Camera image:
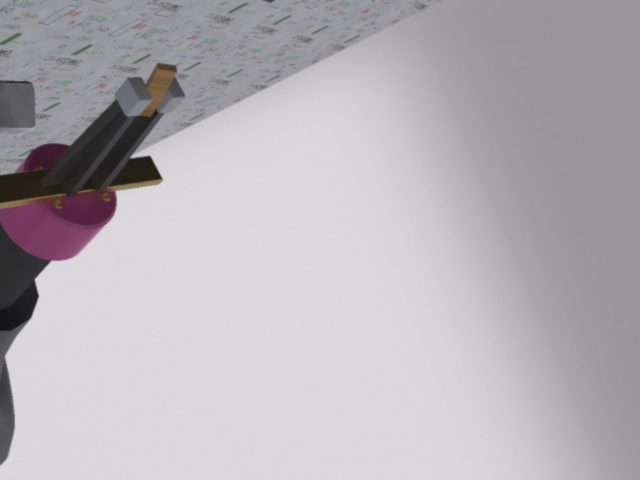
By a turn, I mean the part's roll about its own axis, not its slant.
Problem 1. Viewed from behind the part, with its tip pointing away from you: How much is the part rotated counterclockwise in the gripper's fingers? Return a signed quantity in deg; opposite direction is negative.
23
